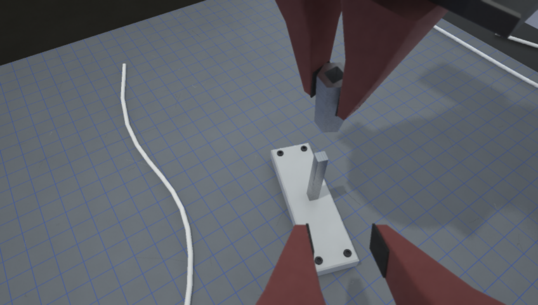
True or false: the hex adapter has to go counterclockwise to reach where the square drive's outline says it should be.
False.
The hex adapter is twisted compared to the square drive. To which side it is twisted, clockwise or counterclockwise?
Counterclockwise
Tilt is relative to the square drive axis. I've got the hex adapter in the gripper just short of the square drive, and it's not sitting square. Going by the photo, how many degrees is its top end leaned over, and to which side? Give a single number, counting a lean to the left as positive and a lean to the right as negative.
3°
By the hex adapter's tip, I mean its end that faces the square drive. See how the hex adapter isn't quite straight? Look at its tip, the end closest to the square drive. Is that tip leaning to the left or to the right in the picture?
Right
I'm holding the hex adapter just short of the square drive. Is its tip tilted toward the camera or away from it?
Away from the camera.
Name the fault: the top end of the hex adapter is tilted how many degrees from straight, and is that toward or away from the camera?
12 degrees toward the camera
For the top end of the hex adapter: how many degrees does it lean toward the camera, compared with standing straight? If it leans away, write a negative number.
+12°
